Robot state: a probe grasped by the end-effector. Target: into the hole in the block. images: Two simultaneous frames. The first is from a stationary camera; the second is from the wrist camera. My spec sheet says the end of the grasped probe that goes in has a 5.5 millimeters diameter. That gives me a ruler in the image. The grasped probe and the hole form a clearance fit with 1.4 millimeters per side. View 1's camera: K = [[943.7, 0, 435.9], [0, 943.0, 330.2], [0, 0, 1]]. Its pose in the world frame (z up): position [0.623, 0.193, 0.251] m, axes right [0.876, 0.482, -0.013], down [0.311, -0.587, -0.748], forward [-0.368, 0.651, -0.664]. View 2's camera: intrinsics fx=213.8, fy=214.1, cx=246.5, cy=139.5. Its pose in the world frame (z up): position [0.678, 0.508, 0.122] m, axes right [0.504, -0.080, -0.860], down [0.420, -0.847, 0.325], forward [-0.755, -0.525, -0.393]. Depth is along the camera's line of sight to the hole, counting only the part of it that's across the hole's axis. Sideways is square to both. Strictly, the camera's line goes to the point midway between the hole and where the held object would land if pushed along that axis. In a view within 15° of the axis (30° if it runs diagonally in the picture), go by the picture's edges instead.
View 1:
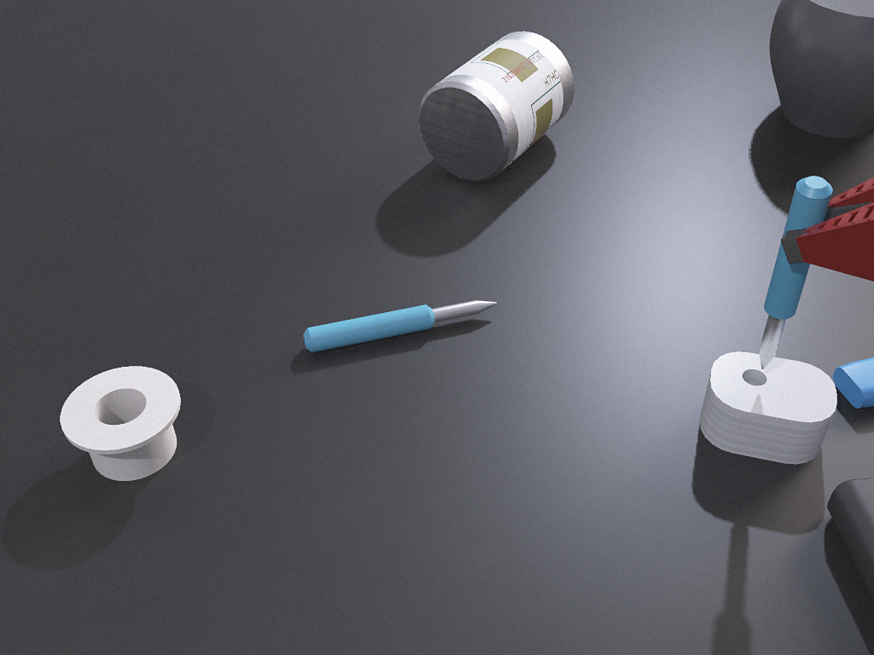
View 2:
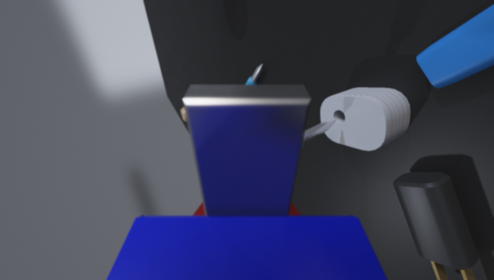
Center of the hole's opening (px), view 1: (754, 377)
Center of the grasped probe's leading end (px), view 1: (762, 368)
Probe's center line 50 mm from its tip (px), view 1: (793, 258)
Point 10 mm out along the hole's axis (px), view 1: (760, 356)
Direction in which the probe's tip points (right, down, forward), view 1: [0.06, 0.69, 0.72]
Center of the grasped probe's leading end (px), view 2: (335, 121)
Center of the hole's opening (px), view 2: (339, 116)
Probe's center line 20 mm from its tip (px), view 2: (309, 134)
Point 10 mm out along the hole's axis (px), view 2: (327, 121)
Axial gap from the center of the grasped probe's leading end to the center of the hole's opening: 5.4 mm
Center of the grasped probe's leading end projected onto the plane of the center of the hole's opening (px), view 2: (341, 118)
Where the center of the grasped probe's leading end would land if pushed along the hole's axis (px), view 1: (759, 379)
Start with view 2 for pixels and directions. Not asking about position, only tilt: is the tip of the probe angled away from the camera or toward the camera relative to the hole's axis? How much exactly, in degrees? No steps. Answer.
Toward, 3.3°
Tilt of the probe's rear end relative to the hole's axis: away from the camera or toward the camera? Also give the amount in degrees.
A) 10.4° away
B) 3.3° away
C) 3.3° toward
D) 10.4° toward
B
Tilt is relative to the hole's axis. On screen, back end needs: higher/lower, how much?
Higher, 3.8°
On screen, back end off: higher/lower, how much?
Lower, 3.8°
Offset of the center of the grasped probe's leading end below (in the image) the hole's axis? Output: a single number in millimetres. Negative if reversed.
1.4
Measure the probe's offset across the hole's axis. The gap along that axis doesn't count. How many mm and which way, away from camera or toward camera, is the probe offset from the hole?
1.1 mm toward the camera.
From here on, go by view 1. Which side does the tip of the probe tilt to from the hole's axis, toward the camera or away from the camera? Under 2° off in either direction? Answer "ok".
Away
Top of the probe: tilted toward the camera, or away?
Toward
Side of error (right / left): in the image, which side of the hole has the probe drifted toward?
Right
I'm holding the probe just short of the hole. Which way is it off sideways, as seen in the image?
Right.
